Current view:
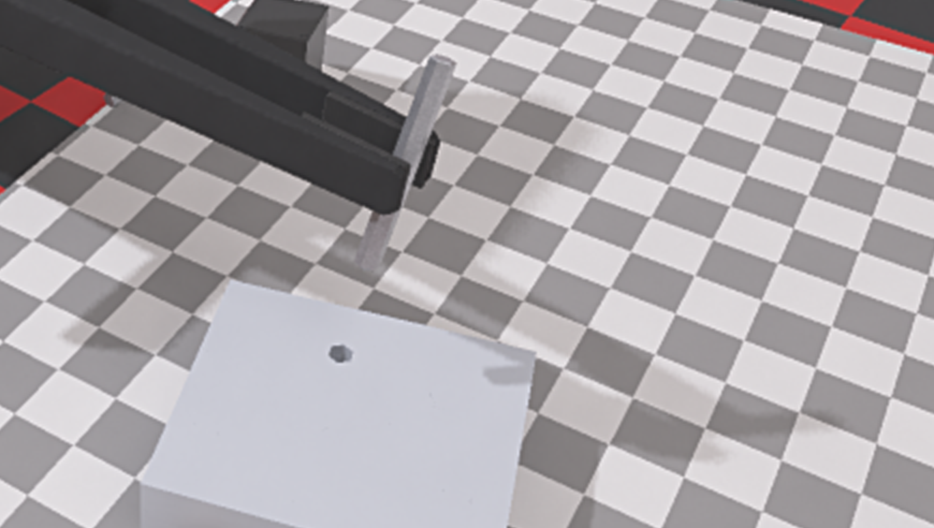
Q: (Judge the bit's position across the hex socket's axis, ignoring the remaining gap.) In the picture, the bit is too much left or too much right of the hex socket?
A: Too much right

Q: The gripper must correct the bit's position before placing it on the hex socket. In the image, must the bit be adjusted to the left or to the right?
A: To the left

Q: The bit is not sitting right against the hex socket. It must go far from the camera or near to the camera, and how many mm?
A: Far from the camera, by 2.0 mm.

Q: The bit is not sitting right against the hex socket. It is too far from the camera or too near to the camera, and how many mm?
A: Too near to the camera, by 2.0 mm.

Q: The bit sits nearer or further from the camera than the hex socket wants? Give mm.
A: Nearer, 2.0 mm.

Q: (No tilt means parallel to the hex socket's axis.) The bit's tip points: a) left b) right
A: a

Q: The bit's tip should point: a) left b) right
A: b

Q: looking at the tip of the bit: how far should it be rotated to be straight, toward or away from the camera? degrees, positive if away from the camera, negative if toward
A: +18°

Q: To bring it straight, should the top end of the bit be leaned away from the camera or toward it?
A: Lean it 18 degrees toward the camera.
